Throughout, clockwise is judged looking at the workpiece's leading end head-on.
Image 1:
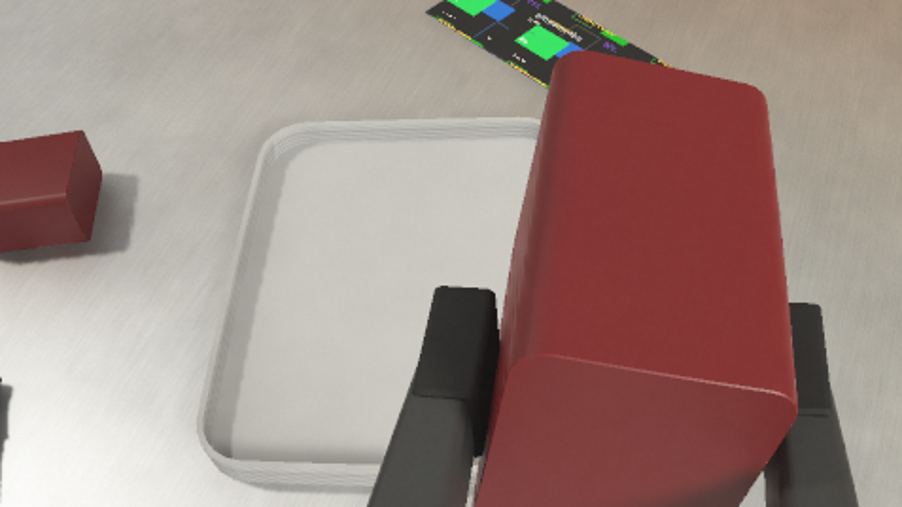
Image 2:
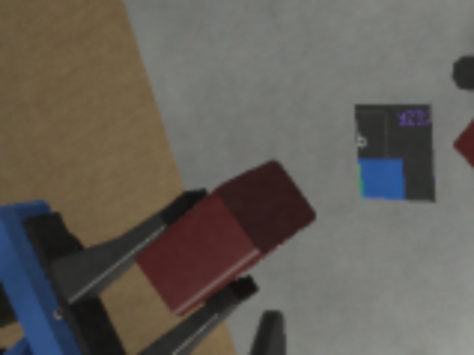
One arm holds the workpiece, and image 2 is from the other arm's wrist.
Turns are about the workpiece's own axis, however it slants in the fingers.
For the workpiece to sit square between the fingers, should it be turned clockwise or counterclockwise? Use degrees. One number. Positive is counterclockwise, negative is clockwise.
-11.4
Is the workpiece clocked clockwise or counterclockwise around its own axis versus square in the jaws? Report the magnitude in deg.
11.4° counterclockwise
